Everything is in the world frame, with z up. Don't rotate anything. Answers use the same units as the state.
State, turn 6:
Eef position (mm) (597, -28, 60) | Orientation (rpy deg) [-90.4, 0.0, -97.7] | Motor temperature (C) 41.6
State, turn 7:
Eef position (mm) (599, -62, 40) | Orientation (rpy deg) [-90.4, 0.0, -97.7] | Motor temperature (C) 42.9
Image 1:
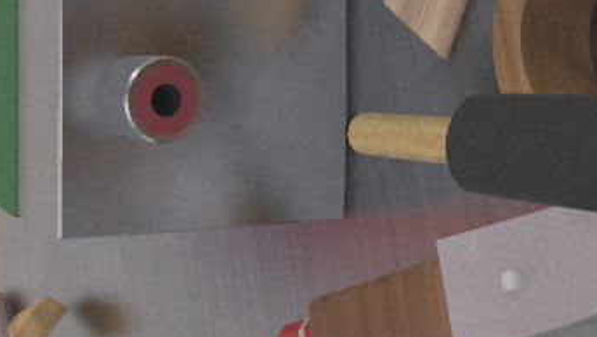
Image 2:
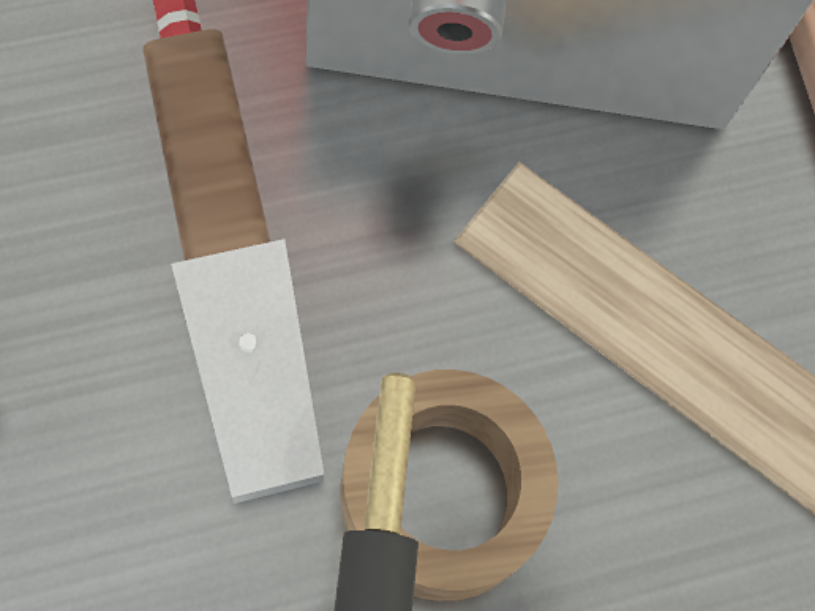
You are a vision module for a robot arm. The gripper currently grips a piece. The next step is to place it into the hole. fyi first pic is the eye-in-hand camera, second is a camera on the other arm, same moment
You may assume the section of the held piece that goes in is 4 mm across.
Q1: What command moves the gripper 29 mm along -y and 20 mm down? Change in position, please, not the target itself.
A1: (0, -29, -20)
